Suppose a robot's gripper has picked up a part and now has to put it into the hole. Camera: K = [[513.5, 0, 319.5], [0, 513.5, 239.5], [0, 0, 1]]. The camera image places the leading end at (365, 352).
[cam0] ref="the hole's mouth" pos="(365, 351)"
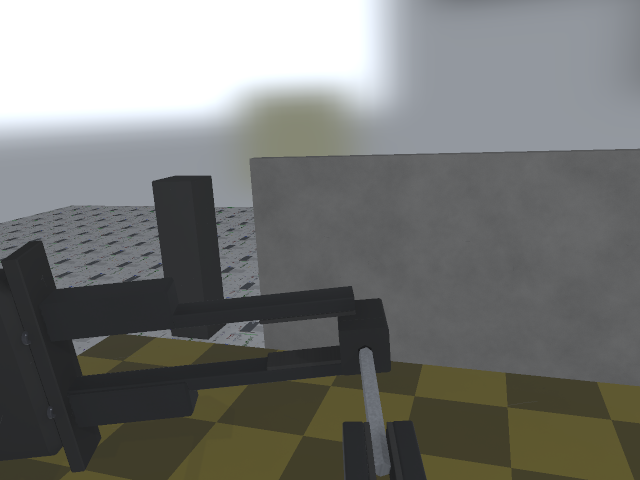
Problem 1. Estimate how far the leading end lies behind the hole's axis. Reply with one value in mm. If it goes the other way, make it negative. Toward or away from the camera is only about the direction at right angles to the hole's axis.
0.3
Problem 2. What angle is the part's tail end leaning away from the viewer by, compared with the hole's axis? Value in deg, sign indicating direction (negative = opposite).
0.0
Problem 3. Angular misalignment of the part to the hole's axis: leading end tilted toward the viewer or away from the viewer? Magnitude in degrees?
0.0°
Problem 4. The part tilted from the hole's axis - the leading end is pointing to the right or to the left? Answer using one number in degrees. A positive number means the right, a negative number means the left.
0.1
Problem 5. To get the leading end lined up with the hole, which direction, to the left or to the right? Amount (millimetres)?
0.0 mm
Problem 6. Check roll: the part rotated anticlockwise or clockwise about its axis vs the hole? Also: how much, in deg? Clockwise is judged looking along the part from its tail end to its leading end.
Clockwise, 13.3°
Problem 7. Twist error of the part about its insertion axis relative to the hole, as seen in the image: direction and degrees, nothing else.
clockwise 13.3°
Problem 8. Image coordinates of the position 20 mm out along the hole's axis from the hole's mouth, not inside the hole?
(369, 384)
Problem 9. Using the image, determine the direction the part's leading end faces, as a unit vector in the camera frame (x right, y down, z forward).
[0.00, -0.35, 0.94]
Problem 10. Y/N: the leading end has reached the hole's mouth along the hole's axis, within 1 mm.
Yes
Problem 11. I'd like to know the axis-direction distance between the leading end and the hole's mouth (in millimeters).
0.2 mm
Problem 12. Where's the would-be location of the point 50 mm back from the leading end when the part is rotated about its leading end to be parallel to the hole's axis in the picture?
(379, 450)
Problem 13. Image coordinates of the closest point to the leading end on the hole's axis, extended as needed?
(365, 352)
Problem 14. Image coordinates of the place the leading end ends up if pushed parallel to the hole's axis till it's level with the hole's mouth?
(365, 352)
